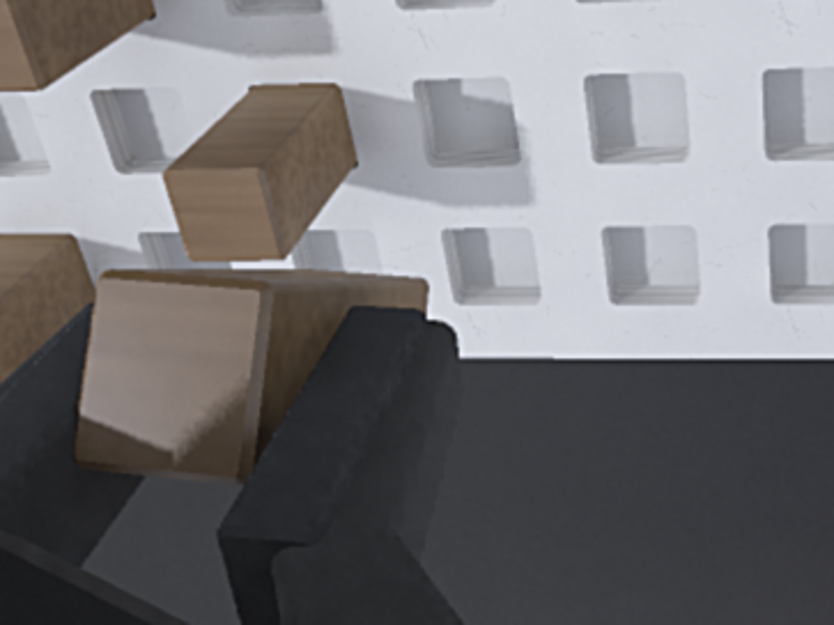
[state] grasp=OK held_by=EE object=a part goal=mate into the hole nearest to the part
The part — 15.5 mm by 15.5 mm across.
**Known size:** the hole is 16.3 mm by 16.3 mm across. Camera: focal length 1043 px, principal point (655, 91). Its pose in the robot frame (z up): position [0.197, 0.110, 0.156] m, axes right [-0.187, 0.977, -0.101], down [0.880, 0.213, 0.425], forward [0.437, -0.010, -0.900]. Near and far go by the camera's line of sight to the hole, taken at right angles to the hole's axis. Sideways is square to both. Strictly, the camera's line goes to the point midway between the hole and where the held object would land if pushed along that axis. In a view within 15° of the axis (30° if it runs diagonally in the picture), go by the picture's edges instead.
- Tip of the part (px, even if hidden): (359, 344)
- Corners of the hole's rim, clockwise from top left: (410, 79), (508, 76), (522, 166), (427, 168)
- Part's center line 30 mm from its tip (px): (199, 370)
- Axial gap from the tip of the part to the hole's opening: 59.9 mm
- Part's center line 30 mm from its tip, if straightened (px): (232, 573)
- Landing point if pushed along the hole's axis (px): (491, 106)
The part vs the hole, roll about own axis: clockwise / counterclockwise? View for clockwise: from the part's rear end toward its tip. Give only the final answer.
Clockwise
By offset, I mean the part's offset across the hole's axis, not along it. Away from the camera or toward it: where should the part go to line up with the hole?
Away from it
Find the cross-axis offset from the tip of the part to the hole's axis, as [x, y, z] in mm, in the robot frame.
[4.2, -3.6, 0.0]
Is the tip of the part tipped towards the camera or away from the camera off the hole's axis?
Away
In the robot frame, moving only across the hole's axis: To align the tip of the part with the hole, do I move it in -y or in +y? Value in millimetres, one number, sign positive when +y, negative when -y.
-3.6
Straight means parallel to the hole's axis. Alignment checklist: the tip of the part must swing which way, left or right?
left
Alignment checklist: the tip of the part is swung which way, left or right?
right
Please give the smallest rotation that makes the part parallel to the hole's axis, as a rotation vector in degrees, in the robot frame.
[-11, 33, 0]
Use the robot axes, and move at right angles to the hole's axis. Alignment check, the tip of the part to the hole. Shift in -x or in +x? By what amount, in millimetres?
+x, 4.2 mm
